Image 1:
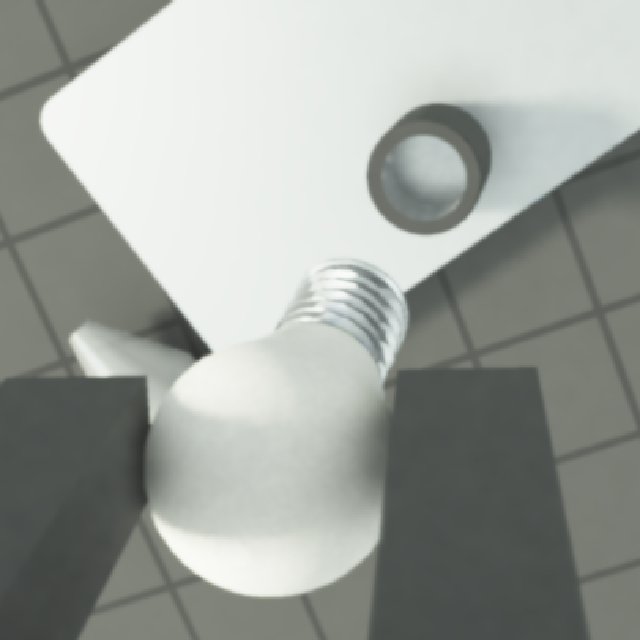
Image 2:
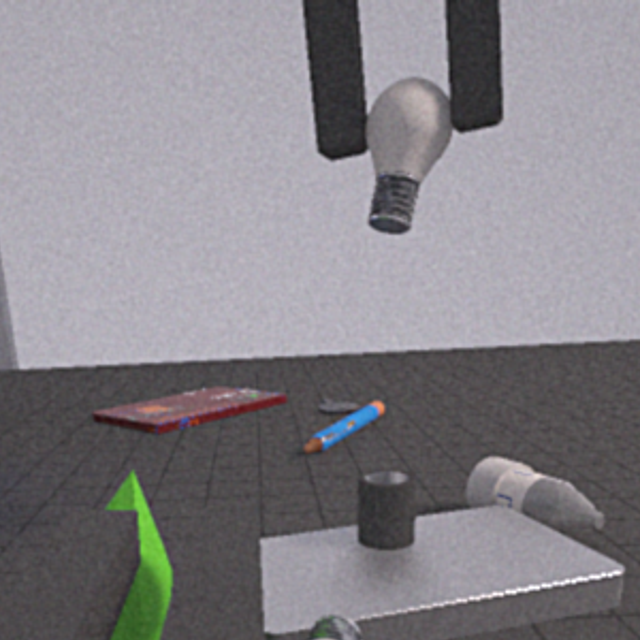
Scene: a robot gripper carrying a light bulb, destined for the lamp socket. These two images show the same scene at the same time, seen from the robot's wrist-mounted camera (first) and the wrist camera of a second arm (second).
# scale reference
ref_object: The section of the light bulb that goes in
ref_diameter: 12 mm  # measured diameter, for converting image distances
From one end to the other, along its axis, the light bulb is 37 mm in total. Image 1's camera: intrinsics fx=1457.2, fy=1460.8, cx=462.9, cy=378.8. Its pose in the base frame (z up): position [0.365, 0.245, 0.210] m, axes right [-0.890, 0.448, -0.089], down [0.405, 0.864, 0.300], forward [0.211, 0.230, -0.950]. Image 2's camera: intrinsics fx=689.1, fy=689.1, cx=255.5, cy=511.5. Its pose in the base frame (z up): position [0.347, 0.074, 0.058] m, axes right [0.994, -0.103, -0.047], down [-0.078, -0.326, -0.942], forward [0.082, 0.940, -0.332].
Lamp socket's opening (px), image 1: (423, 178)
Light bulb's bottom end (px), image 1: (354, 304)
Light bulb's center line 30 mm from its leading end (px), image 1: (259, 497)
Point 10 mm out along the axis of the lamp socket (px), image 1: (415, 190)
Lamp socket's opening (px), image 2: (386, 477)
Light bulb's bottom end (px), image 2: (388, 226)
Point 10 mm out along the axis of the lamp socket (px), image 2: (387, 444)
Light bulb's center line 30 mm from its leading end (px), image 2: (412, 111)
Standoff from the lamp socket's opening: 69.1 mm
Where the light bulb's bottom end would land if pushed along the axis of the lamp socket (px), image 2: (384, 476)
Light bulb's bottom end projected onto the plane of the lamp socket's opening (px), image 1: (429, 186)

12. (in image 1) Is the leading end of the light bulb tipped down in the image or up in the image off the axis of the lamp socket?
Up

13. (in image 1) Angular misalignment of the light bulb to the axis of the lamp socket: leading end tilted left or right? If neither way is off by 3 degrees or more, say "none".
Right

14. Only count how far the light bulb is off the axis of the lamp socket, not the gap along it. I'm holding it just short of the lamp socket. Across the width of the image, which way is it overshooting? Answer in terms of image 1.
To the right.

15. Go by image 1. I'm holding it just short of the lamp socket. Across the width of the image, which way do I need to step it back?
To the left.

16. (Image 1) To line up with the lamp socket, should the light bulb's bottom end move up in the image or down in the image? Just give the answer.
Up

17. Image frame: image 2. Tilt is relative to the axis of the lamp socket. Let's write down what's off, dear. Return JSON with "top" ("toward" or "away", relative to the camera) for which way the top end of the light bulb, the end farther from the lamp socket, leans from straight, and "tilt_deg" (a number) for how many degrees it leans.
{"top": "away", "tilt_deg": 18}

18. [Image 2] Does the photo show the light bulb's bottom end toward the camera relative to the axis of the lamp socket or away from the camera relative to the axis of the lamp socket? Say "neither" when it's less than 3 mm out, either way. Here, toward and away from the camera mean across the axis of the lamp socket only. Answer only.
neither

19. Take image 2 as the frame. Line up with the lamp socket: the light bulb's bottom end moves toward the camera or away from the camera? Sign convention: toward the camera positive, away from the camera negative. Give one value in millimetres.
1.3
